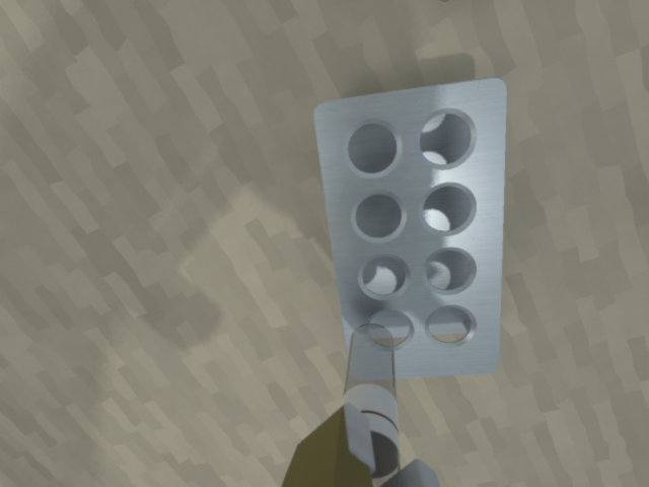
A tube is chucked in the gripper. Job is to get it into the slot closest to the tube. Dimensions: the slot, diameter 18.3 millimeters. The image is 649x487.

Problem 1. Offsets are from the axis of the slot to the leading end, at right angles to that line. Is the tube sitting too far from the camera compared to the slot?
No

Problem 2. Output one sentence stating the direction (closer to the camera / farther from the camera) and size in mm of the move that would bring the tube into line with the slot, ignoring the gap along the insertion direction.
Move it 4.5 mm farther from the camera.

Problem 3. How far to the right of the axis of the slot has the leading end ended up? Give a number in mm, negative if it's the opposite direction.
-7.6

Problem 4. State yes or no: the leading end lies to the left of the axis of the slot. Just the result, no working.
Yes

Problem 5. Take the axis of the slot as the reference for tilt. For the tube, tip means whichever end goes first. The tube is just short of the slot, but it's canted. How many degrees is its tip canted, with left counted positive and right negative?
-3°

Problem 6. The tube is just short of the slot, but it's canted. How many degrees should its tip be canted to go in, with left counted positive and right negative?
+3°
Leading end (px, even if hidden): (372, 340)
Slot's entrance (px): (388, 331)
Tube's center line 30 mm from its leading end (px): (369, 391)
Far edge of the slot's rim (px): (390, 348)
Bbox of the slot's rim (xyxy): [368, 313, 409, 348]
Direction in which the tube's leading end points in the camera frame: [0.14, -0.34, 0.93]
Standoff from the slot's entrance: 12.8 mm
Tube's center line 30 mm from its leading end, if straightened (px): (375, 393)
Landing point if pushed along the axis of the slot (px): (370, 323)
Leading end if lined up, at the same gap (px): (391, 348)
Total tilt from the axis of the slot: 4 deg
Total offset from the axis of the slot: 8.8 mm
